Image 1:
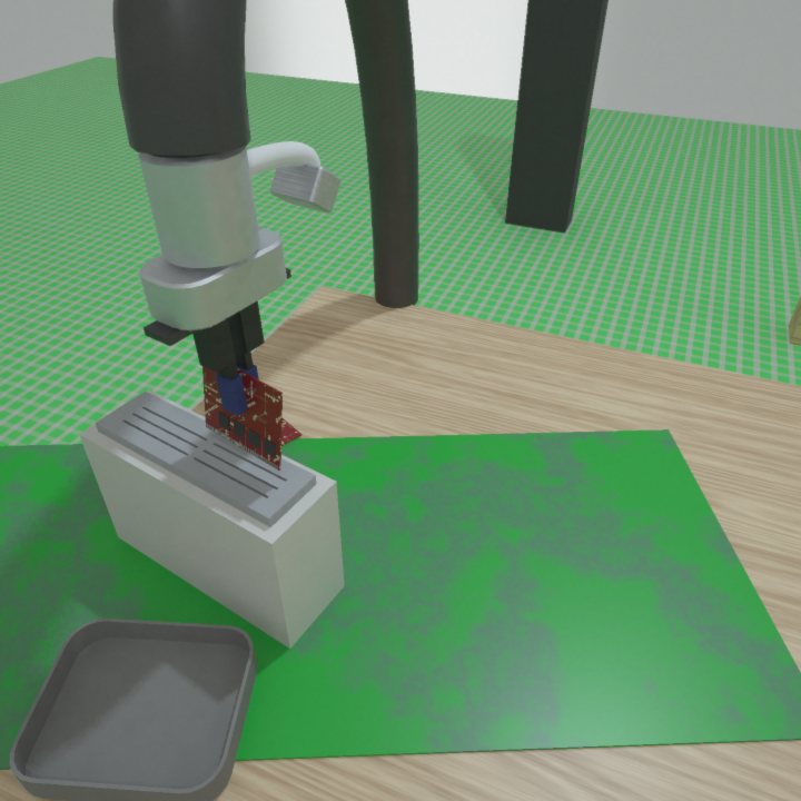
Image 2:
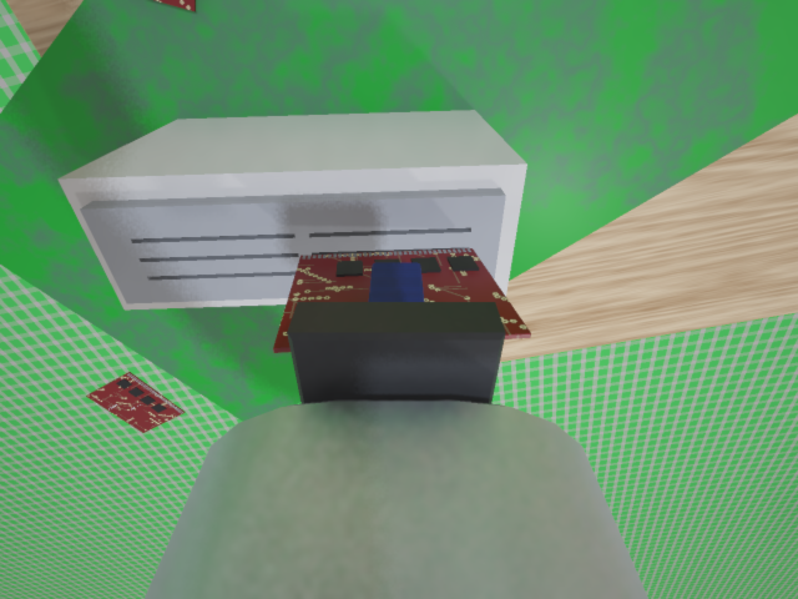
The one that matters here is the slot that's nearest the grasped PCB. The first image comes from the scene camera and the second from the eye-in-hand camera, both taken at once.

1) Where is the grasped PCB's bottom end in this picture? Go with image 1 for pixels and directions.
[242, 447]
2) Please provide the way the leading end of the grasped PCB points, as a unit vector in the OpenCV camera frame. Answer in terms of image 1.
[-0.11, 0.81, 0.57]
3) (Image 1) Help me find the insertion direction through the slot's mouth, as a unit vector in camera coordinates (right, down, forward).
[0.00, 0.79, 0.62]
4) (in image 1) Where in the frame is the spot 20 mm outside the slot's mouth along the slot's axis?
[244, 439]
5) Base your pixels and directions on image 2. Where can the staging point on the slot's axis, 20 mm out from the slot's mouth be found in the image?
[390, 255]
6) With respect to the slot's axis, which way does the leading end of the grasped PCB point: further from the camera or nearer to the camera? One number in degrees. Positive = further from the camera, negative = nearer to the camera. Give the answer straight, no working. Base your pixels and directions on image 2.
6
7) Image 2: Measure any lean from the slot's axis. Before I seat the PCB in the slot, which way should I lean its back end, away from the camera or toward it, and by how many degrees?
Away from the camera, by 6 degrees.
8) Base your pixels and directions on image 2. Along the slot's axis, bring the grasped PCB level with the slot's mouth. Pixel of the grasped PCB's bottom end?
[387, 237]
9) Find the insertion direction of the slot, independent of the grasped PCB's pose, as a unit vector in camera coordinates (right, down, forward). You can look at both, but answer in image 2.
[-0.03, -0.57, 0.82]
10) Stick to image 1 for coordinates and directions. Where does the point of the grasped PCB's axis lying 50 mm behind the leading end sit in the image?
[241, 388]
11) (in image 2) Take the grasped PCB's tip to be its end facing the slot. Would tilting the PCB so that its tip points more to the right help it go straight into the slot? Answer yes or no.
yes
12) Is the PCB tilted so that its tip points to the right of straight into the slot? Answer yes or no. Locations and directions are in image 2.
no
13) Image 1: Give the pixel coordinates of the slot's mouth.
[248, 461]
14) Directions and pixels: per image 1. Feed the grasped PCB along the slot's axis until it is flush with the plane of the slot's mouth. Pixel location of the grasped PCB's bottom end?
[245, 462]
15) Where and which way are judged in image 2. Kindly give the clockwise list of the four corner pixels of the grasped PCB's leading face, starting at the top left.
[304, 255], [469, 248], [468, 251], [304, 258]
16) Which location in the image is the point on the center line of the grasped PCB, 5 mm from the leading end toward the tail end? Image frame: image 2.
[389, 258]
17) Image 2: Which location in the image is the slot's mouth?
[390, 232]
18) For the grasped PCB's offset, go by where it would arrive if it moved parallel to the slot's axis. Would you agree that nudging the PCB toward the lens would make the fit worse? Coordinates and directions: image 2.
No
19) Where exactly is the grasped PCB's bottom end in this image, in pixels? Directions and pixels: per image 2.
[388, 253]
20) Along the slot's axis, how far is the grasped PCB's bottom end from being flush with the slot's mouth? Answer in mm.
13.9 mm
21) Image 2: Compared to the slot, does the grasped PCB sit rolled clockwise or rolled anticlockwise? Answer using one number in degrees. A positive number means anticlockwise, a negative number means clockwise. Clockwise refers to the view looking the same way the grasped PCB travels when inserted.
-1
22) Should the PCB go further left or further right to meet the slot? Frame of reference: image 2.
right
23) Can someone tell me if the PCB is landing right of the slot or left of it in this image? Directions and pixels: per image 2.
It's landing left of it.
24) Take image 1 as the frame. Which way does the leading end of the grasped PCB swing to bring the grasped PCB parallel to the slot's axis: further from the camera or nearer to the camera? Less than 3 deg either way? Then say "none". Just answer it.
none
